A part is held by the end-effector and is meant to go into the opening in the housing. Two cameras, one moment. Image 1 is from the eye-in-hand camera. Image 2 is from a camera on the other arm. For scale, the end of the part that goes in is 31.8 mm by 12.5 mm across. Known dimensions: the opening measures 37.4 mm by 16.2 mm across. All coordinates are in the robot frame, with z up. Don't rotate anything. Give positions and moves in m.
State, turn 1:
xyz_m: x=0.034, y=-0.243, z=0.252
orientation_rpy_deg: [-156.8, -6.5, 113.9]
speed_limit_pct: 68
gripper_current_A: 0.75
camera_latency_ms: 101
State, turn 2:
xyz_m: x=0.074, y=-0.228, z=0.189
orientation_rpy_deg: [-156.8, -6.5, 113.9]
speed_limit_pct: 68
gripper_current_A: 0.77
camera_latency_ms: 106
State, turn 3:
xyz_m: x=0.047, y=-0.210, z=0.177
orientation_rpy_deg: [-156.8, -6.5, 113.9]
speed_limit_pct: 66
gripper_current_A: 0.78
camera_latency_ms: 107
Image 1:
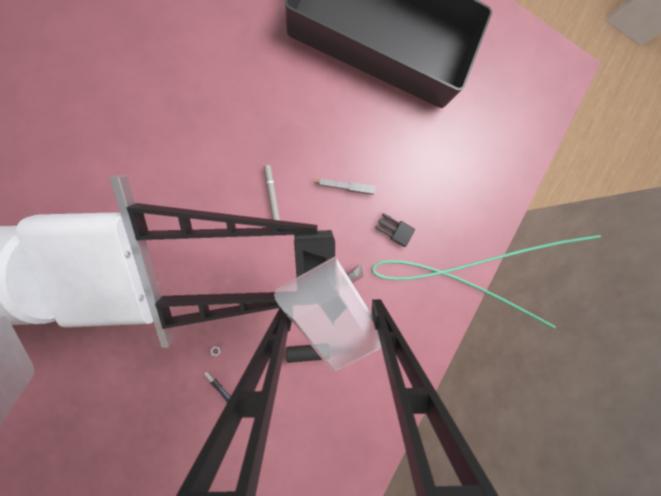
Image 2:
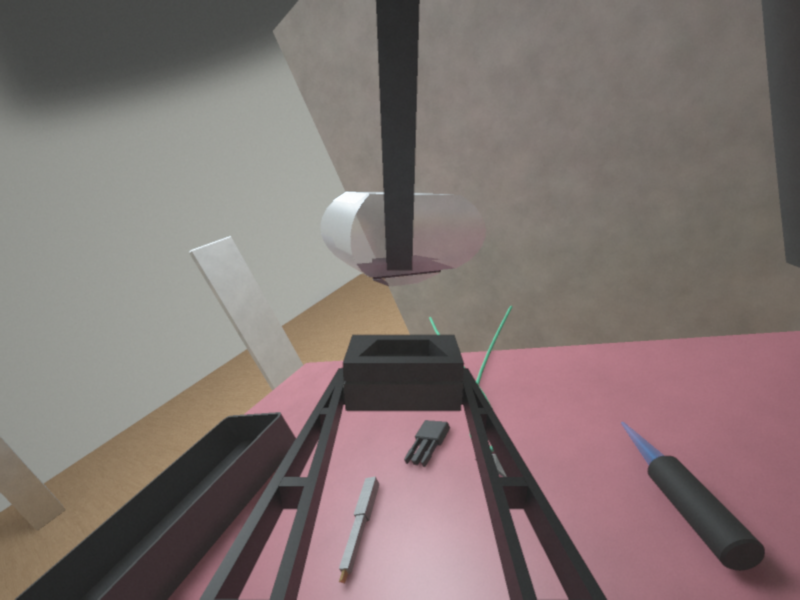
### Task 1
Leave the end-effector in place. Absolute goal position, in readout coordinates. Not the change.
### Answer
x=0.047, y=-0.210, z=0.177
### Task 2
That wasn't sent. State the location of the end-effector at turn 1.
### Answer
x=0.034, y=-0.243, z=0.252
